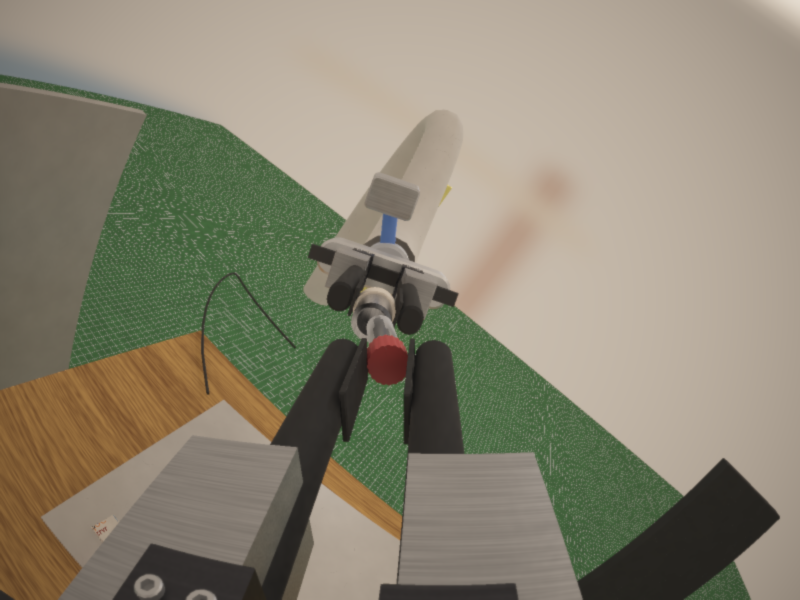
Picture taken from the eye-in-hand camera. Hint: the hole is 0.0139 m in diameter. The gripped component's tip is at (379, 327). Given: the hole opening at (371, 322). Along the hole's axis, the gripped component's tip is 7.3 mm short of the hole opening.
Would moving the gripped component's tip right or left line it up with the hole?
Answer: left
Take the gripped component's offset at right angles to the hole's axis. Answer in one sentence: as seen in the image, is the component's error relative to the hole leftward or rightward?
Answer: Its error is rightward.
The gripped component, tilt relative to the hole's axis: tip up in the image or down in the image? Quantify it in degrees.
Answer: up, 1 degree
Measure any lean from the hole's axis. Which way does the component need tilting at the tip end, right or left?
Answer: Right
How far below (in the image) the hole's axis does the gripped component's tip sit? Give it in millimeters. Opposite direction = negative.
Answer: 0
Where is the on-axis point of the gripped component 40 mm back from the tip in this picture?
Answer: (387, 357)
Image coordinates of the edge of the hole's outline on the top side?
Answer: (371, 308)
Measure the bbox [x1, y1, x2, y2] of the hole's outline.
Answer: [356, 308, 386, 336]
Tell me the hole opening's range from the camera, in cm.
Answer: 19.7 cm
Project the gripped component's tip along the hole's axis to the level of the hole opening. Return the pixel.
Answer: (380, 323)
